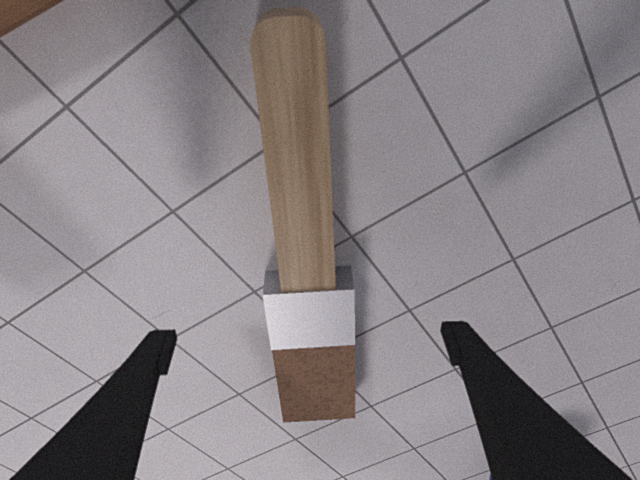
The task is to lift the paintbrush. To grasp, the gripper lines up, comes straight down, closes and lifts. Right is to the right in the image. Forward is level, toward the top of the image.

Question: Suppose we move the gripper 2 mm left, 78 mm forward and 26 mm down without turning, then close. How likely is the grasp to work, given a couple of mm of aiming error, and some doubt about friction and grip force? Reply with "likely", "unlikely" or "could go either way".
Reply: could go either way

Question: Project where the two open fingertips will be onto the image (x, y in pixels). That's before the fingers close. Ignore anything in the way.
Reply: (136, 31) and (450, 27)

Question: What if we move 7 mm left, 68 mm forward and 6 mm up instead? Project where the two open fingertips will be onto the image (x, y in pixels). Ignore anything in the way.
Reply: (79, 117) and (460, 110)

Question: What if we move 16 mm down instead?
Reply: (187, 296) and (428, 290)
